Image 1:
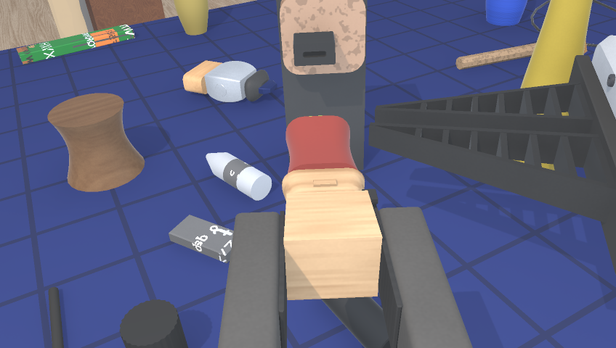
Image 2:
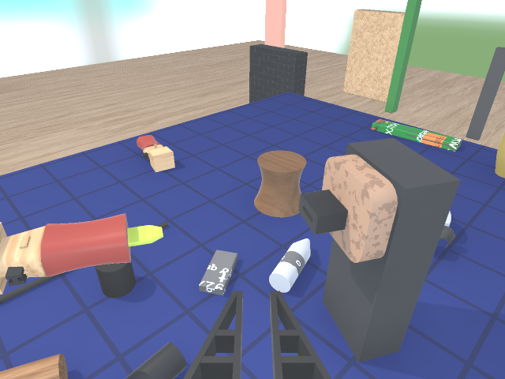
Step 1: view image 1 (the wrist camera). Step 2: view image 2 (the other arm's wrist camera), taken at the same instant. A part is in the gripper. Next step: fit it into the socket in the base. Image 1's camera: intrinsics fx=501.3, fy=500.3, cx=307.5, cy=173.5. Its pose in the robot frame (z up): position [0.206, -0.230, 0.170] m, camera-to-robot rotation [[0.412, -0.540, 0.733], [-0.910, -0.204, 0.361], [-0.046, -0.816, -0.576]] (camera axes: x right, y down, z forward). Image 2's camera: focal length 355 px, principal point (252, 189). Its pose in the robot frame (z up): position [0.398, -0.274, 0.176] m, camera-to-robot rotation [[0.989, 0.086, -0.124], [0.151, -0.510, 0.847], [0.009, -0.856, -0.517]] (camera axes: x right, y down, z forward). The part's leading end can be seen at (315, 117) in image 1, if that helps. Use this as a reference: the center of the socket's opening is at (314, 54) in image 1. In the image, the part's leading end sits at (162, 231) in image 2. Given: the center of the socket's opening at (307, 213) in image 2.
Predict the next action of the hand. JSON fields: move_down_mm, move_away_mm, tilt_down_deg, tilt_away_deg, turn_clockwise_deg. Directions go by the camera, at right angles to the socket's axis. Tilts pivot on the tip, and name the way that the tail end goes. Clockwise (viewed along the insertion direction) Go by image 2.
{"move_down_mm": 2.4, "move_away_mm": 0.9, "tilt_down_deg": 0, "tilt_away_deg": 2, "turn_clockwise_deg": -2}
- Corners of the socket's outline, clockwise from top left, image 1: (302, 52), (326, 50), (326, 56), (302, 57)
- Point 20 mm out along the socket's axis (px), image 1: (315, 72)
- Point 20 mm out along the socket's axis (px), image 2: (265, 220)
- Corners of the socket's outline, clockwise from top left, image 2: (303, 204), (312, 218), (312, 223), (302, 209)
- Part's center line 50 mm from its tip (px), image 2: (22, 253)
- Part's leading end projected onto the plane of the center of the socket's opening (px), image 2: (307, 208)
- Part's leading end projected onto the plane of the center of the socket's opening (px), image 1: (312, 49)
